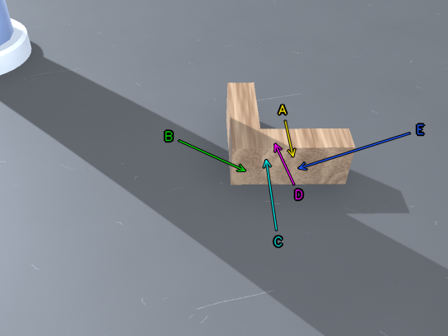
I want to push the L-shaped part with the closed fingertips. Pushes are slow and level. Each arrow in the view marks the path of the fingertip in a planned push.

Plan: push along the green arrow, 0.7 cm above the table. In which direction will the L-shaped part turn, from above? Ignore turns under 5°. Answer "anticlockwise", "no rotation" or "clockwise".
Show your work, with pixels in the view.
The push goes from (179, 140) to (244, 170).
In the view, it goes mostly right.
The center of mass is at (268, 142). Projected to the push's height, it's at (267, 152).
The push's line passes below the center of mass.
Pushing right, below the center of mass, turns it counterclockwise.
Answer: anticlockwise
